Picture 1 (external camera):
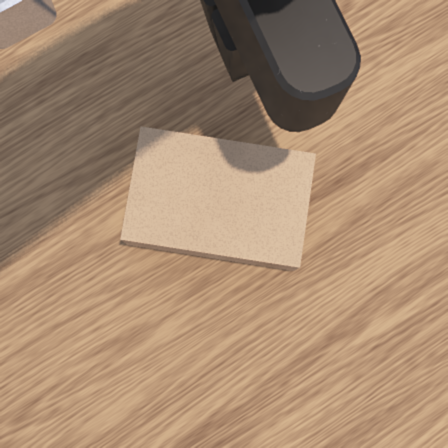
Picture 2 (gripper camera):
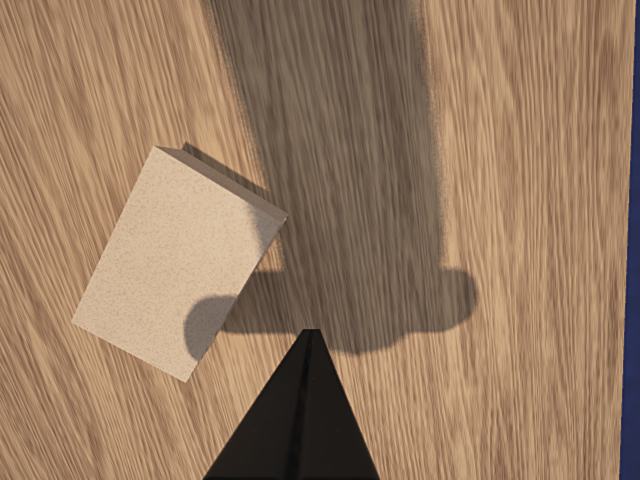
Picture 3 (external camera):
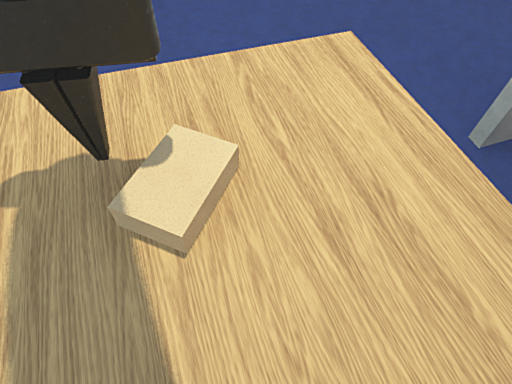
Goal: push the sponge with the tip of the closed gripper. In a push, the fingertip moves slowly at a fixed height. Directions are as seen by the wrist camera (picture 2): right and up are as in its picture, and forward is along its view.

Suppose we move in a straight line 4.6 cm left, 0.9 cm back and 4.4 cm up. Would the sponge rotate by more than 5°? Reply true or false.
true
